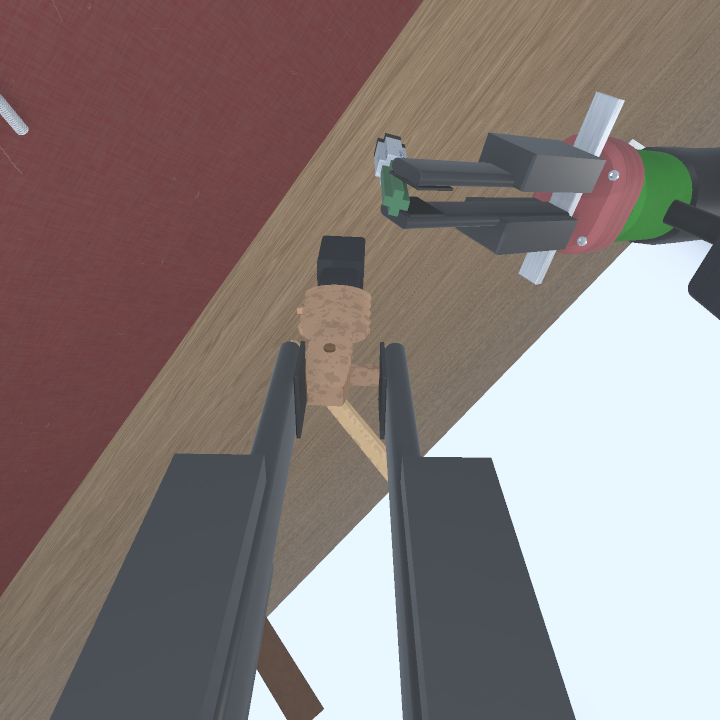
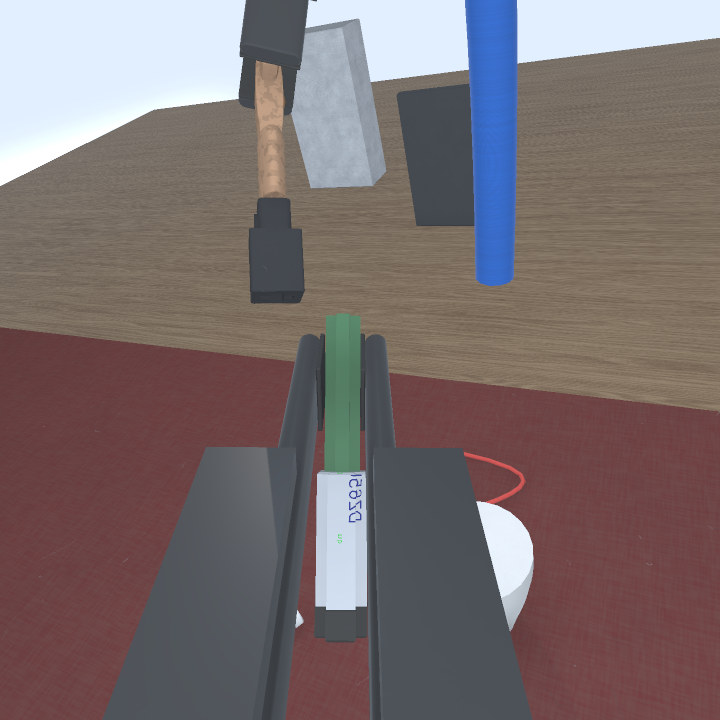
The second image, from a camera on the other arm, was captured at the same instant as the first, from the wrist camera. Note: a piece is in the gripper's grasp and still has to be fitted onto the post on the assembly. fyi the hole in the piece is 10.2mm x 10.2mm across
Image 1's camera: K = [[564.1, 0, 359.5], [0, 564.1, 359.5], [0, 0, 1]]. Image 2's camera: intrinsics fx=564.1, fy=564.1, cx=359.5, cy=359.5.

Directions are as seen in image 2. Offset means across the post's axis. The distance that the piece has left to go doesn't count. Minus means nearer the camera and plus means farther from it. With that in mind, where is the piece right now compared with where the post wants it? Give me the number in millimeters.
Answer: +17 mm
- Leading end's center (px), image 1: (343, 255)
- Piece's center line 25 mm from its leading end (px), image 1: (339, 289)
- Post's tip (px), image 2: (343, 317)
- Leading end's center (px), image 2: (277, 297)
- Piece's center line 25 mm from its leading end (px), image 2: (273, 221)
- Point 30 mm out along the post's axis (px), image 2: (344, 215)

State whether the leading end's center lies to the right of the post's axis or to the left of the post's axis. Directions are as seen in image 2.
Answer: Left

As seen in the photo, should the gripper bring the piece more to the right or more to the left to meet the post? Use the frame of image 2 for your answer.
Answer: It should bring it more to the right.
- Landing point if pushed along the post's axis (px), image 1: (344, 246)

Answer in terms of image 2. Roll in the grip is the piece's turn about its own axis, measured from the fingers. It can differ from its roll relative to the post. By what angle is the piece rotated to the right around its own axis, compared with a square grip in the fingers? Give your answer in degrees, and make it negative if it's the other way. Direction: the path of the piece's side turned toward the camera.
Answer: -1
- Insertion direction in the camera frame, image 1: [0.01, -0.55, 0.83]
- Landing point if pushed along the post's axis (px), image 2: (276, 326)

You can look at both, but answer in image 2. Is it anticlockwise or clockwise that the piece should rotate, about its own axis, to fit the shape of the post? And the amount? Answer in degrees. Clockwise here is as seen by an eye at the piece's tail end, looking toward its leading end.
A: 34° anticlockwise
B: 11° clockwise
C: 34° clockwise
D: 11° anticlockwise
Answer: B

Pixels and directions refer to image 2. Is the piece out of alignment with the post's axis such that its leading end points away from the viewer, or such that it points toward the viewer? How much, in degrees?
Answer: 1° toward

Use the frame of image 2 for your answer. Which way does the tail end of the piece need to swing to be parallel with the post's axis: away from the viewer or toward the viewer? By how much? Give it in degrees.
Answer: 1° toward
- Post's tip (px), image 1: (396, 203)

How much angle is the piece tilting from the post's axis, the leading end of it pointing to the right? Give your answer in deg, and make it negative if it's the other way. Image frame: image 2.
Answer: 4
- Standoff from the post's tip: 9 mm

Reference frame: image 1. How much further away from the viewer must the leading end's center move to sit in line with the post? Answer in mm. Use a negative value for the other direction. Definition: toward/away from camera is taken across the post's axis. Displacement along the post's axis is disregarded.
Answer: -17

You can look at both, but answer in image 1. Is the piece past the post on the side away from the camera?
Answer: Yes
